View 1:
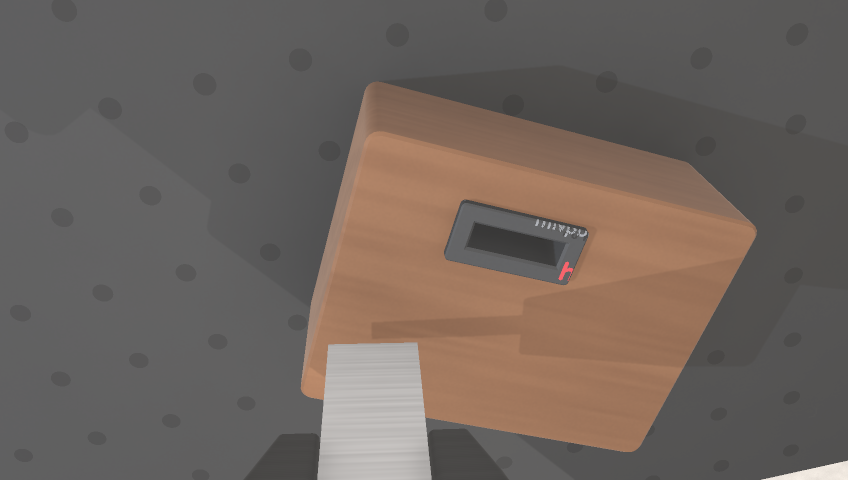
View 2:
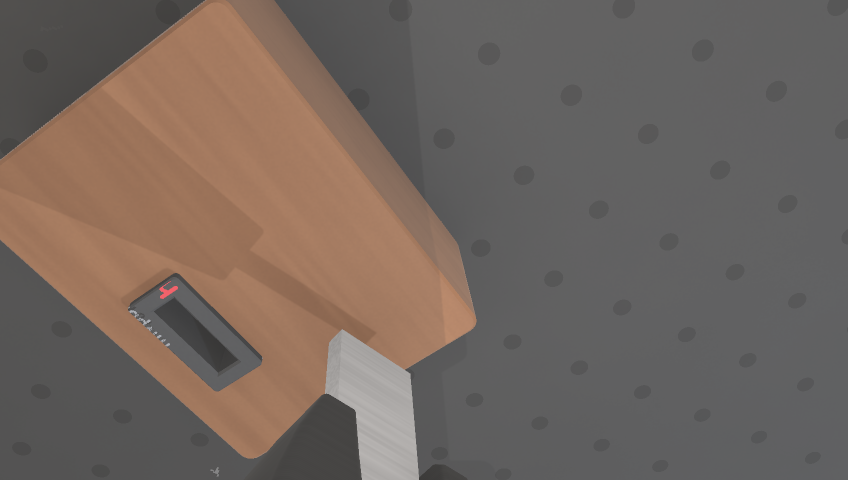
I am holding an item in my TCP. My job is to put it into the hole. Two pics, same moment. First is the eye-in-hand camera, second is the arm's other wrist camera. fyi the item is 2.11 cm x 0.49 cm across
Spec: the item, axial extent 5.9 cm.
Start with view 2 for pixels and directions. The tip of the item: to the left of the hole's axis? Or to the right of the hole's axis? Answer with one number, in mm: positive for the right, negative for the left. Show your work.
Tip at (370, 357), hole at (196, 337)
Gap along the axis ≈ 6.1 mm
Pushed straight in, it lands at (370, 343)
Its miss has a component of 172.3 px to the right
Scale that way ≈ 4.14 px/mm
Offset = 172.3 / 4.14 = 41.6 mm
=> 41.6
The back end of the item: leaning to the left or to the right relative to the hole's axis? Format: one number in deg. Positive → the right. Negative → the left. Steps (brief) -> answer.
Tip at (370, 357)
30 mm back along its center line: (370, 447)
If it were straight, that would be at (371, 446)
The difference has a component of 0.2 px to the left
At about 4.87 px/mm, that's 0.2 / 4.87 = 0.0 mm
Its back end leans asin(0.0 / 30) = 0° that way
=> 0
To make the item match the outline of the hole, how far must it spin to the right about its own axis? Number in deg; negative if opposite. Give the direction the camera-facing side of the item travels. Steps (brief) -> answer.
Across its tip, its midline runs from (335, 335) to (403, 379)
Matched to the hole, that would run from (343, 328) to (395, 385)
So it's rolled about 15° to the left
=> 15
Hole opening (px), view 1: (517, 246)
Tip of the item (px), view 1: (373, 351)
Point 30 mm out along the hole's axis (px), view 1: (545, 318)
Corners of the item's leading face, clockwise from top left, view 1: (328, 343), (417, 341), (416, 358), (329, 360)
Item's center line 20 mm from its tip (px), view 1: (373, 407)
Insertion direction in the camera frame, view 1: [-0.07, -0.47, 0.88]
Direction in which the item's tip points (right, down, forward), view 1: [-0.07, -0.46, 0.88]
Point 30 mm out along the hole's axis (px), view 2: (165, 422)
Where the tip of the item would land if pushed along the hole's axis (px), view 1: (372, 336)
